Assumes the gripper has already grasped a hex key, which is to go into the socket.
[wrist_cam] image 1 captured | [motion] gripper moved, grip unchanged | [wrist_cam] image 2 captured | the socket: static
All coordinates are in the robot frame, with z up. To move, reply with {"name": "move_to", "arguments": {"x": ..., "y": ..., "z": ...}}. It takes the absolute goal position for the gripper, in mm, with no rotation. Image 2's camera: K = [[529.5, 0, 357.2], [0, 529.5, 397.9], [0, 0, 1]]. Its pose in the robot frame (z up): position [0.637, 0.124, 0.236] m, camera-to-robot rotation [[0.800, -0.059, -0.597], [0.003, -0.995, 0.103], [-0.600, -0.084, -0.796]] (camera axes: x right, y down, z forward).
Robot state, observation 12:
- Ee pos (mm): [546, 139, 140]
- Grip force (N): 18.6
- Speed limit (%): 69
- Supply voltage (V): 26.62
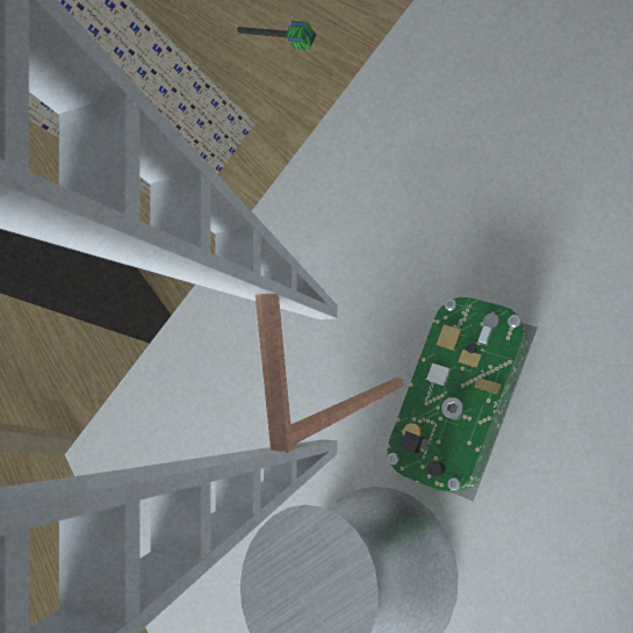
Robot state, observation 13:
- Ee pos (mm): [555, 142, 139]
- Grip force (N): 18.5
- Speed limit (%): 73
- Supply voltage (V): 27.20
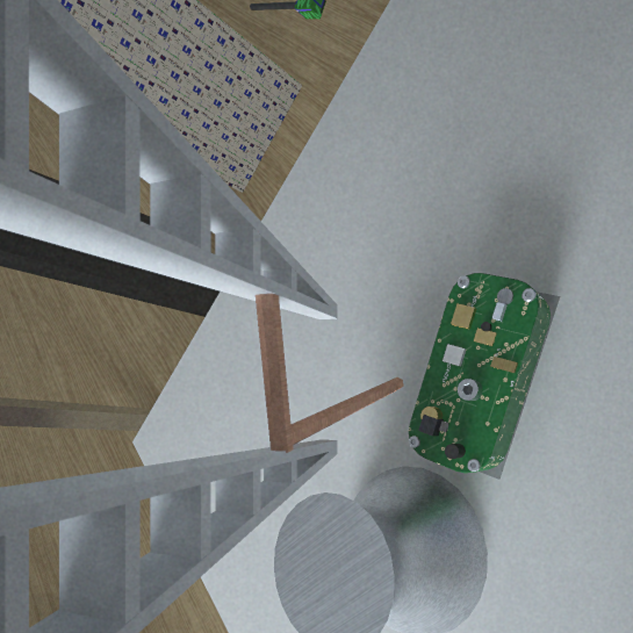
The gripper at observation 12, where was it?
[546, 139, 140]
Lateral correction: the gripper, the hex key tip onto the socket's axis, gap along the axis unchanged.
{"name": "move_to", "arguments": {"x": 558, "y": 144, "z": 139}}
